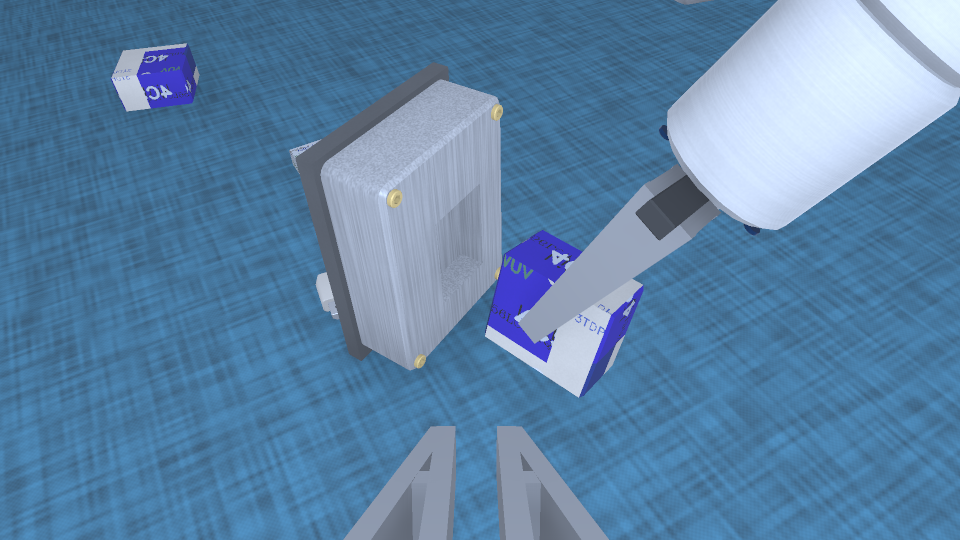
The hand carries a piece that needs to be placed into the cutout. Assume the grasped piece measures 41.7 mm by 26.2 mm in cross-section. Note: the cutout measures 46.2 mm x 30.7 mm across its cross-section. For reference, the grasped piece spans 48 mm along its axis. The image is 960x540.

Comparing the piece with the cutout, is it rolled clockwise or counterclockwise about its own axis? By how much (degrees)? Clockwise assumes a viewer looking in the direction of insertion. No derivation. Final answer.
Clockwise, 14 degrees
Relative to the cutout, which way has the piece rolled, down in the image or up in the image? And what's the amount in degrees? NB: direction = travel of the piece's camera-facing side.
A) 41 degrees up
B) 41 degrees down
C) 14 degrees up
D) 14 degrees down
C
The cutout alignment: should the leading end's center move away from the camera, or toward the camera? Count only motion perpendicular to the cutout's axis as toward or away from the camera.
Away
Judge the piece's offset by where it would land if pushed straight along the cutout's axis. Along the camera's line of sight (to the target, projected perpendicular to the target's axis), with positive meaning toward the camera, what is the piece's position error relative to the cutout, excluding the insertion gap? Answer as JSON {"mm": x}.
{"mm": 3.5}
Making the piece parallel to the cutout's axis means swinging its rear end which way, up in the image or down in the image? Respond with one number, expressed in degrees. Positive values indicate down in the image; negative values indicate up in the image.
-6
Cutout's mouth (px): x=461, y=245
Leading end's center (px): x=511, y=282
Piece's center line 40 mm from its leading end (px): x=595, y=332
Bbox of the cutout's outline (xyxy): [435, 183, 482, 304]
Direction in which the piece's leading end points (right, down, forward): [-0.78, -0.47, 0.41]
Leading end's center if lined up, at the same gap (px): x=519, y=271
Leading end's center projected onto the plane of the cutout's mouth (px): x=452, y=255
